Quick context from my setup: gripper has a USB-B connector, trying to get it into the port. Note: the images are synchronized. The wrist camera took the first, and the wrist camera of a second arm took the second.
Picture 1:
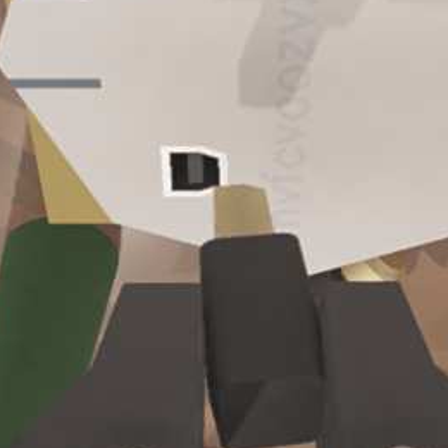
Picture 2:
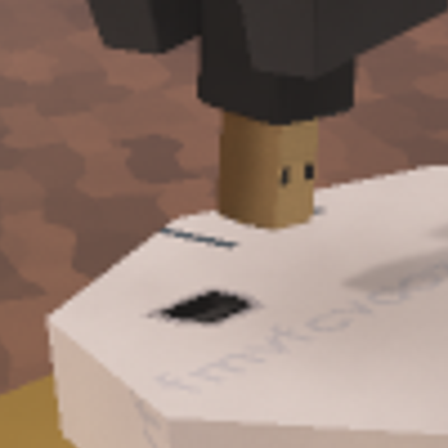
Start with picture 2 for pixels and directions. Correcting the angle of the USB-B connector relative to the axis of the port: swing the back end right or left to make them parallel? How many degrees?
left, 9°
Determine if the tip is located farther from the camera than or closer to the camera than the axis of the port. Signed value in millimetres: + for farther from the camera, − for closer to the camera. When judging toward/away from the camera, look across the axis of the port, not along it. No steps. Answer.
-2.5
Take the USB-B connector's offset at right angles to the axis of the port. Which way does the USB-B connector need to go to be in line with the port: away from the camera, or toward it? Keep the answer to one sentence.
It needs to go away from the camera.
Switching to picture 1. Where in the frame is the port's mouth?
(194, 171)
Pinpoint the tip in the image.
(238, 205)
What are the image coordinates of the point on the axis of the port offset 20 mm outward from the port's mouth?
(187, 281)
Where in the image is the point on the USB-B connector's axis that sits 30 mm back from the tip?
(270, 401)
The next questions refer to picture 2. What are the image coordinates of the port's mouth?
(209, 308)
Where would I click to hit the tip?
(268, 218)
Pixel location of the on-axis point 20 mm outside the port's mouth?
(190, 127)
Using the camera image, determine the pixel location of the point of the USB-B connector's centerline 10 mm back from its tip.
(273, 125)
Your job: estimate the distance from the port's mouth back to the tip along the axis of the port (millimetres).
10.1 mm
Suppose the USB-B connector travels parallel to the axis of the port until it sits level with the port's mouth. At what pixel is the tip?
(276, 309)
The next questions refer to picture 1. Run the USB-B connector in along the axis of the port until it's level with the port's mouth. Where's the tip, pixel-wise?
(238, 155)
